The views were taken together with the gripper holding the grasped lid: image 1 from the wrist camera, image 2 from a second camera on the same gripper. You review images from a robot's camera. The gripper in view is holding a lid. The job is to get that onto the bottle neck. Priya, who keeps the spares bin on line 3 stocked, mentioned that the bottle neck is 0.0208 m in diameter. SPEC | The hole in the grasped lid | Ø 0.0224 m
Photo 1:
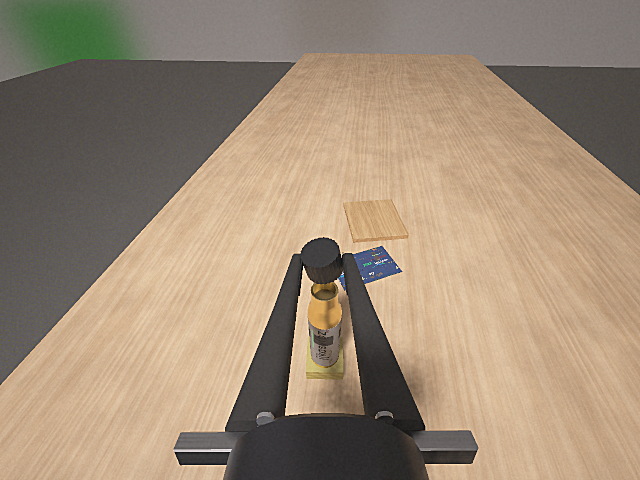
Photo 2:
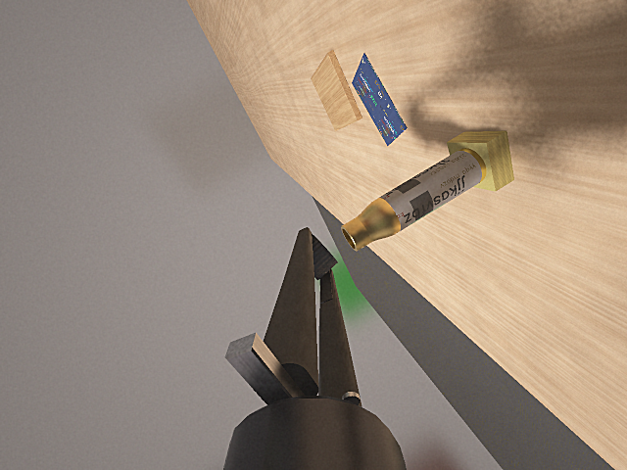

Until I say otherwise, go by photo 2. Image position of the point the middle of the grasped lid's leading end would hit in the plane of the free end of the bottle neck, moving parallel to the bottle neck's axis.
(345, 236)
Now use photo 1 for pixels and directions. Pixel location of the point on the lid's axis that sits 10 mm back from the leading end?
(322, 260)
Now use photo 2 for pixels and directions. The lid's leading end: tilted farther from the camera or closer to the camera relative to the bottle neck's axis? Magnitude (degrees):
2.4° closer
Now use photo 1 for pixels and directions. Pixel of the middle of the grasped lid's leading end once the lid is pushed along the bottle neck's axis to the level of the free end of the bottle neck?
(324, 283)
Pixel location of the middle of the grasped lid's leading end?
(324, 268)
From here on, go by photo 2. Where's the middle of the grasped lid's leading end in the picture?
(325, 248)
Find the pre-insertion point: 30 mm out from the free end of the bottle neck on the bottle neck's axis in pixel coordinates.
(312, 260)
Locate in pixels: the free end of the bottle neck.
(348, 238)
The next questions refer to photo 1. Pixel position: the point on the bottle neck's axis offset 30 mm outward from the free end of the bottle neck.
(324, 262)
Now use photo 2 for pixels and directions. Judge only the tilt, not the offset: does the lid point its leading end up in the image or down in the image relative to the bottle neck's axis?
up
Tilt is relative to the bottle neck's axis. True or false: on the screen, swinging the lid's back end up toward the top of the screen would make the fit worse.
False
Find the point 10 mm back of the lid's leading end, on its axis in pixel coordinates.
(314, 257)
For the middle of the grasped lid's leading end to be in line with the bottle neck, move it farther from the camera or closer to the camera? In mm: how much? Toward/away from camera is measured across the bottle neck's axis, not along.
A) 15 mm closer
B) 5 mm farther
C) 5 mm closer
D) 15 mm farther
C
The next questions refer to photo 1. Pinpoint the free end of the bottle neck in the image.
(324, 289)
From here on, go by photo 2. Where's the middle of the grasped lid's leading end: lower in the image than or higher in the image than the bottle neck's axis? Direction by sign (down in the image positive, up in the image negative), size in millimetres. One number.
-3
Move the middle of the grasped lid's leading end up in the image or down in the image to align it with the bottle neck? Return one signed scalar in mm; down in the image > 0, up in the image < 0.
3
